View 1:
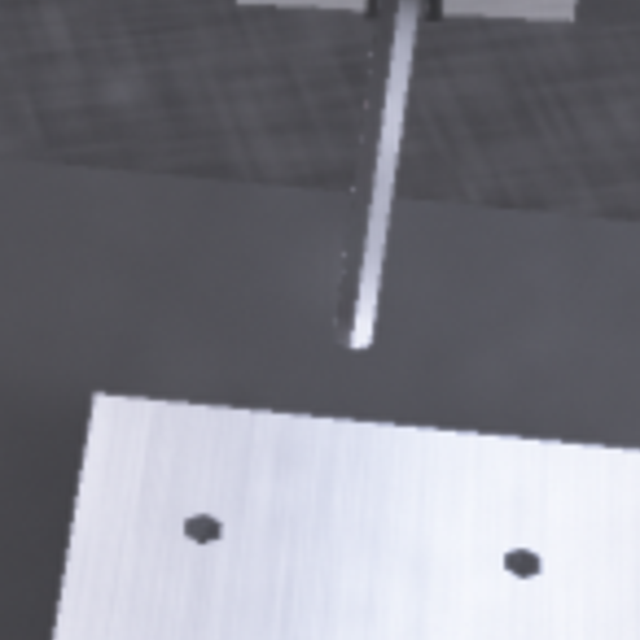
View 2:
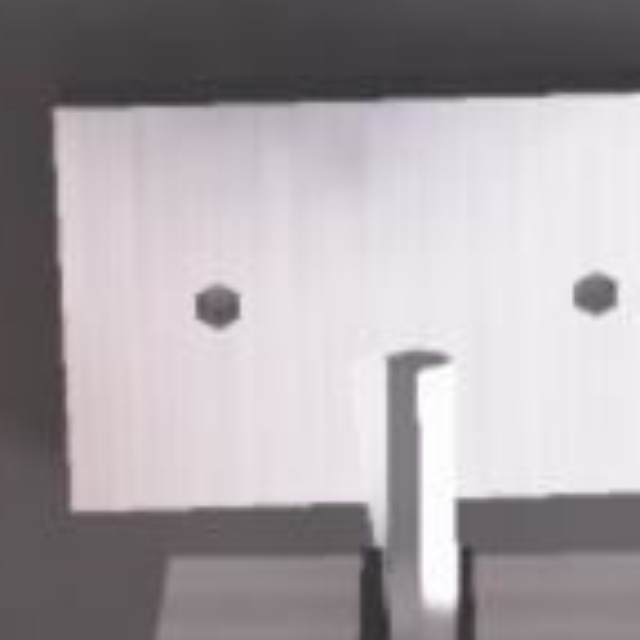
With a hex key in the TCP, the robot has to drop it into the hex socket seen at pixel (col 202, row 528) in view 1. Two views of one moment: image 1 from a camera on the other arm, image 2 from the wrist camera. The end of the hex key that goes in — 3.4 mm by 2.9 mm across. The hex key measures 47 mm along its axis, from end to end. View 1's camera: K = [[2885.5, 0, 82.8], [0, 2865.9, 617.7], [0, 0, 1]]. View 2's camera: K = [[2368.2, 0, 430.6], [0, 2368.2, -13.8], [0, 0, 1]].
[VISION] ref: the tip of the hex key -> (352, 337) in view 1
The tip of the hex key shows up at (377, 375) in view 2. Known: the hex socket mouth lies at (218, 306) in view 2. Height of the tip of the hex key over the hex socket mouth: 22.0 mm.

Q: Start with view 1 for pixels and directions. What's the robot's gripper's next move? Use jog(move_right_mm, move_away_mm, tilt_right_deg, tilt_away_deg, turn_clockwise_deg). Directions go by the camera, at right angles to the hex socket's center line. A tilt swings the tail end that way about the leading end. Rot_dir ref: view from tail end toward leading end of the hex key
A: jog(-10.7, -2.9, 0, -3, 0)
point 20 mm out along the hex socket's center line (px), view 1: (217, 365)
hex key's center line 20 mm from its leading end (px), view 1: (379, 141)
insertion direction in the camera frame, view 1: [-0.03, 0.65, 0.76]
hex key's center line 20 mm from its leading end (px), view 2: (393, 490)
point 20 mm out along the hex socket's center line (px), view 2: (211, 411)
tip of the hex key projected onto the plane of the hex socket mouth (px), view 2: (363, 264)
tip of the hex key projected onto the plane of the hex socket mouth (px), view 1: (327, 517)
